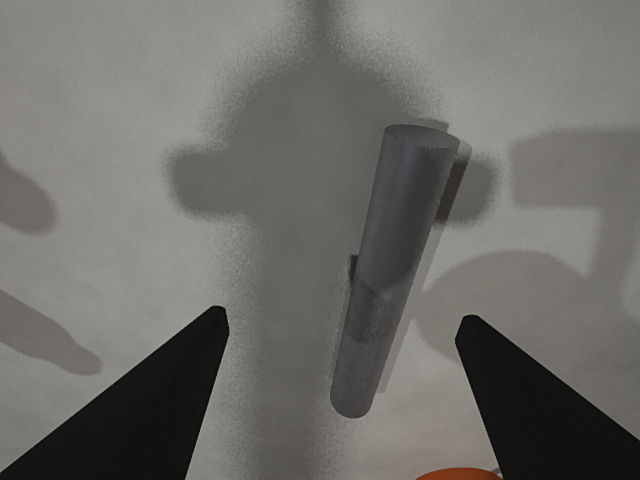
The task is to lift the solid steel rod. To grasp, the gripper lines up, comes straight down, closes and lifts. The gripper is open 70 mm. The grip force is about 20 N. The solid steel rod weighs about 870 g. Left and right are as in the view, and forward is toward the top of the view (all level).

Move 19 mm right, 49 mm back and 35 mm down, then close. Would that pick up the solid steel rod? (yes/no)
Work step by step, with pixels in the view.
Open fingertips: [301, 338] and [451, 343]
Their height above the table: 39 mm
Way in: clear.
Between the pads: nothing. They close 10 mm short of it.
Answer: no

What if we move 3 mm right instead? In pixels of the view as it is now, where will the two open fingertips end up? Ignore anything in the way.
[238, 320] and [469, 328]

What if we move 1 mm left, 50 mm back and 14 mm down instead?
[252, 378] and [418, 384]
